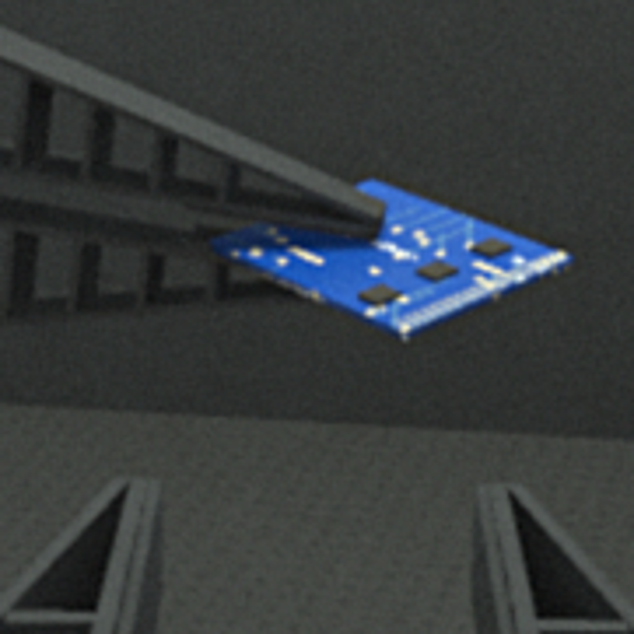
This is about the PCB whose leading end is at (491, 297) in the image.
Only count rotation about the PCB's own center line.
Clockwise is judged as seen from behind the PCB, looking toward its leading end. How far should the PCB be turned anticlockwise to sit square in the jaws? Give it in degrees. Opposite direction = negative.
12.3

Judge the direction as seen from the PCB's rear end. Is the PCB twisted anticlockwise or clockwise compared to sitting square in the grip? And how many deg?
12.3° clockwise

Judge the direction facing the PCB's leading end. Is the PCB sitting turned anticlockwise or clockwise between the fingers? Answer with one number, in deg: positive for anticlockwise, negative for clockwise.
12.3

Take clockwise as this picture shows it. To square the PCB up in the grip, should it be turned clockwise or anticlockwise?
clockwise

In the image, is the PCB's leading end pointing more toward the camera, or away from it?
toward
